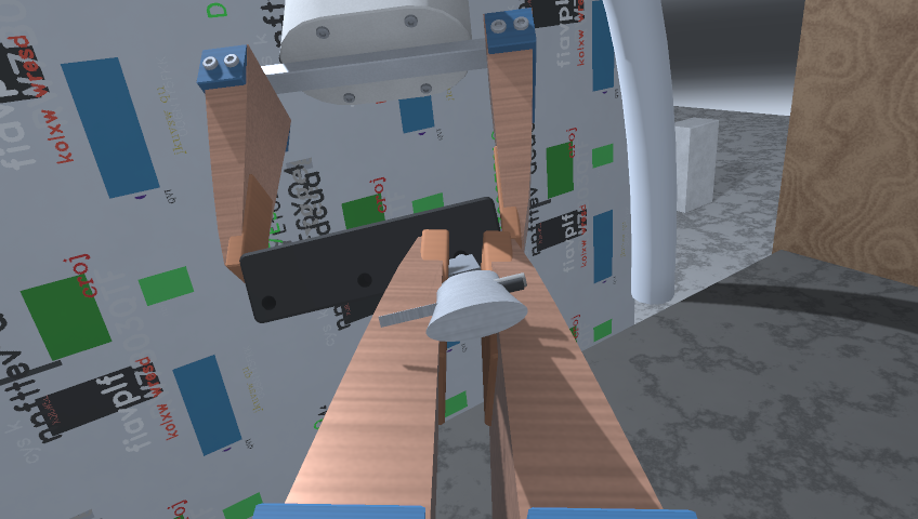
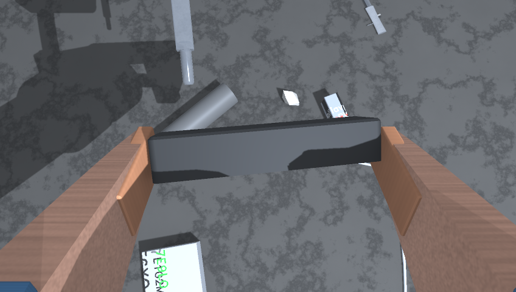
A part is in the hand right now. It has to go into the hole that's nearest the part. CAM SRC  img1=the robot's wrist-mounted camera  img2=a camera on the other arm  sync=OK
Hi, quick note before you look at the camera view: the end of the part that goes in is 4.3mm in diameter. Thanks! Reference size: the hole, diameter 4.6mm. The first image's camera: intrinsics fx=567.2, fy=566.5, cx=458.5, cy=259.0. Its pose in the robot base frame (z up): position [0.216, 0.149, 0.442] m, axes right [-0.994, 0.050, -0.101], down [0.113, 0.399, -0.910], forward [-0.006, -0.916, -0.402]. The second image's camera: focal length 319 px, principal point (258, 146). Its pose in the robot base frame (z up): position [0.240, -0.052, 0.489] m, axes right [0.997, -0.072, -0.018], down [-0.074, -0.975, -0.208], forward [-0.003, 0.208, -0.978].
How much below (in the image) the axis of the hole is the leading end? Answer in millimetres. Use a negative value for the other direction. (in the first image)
0.0

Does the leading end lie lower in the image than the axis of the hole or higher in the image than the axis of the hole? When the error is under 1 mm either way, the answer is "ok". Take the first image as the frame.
ok

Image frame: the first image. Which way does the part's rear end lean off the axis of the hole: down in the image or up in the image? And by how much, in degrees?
0.0°

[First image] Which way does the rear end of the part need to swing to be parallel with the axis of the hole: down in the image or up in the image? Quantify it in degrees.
0.0°

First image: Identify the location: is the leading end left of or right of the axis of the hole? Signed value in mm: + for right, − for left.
0.0

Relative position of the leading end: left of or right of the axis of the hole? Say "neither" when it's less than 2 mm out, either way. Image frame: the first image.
neither
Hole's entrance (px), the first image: (460, 257)
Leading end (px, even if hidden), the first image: (461, 261)
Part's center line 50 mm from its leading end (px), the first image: (466, 279)
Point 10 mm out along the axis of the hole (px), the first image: (461, 259)
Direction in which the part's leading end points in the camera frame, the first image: [-0.01, -0.07, 1.00]
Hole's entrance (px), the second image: (193, 130)
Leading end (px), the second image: (188, 84)
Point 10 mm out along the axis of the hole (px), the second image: (190, 104)
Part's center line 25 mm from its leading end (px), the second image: (181, 16)
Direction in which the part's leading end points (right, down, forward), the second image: [0.07, 0.99, 0.13]
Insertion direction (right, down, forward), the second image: [0.07, 0.99, 0.13]
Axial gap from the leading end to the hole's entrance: 17.8 mm
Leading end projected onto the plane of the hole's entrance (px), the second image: (193, 130)
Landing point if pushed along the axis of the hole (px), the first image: (460, 257)

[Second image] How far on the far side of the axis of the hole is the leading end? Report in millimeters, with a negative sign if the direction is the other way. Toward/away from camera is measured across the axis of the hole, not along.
0.0

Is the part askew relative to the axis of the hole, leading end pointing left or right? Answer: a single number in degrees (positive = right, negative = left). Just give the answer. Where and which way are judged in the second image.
0.0
